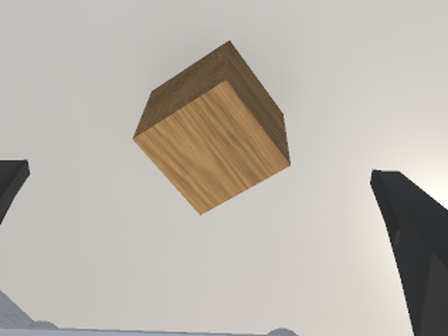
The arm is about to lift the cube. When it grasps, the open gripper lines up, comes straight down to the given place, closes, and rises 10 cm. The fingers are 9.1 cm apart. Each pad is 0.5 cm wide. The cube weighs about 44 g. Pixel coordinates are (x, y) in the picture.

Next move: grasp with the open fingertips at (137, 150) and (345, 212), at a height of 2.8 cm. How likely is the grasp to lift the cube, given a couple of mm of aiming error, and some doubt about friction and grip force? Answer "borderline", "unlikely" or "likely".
unlikely
